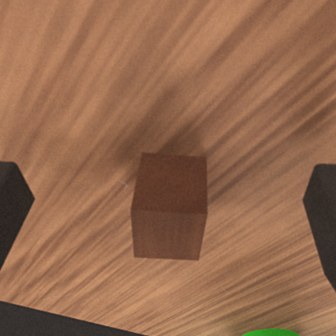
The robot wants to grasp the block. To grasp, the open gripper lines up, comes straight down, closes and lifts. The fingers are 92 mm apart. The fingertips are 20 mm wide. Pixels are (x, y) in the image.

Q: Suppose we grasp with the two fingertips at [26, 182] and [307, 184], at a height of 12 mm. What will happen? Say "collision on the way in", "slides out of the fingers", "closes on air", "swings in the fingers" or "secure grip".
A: secure grip
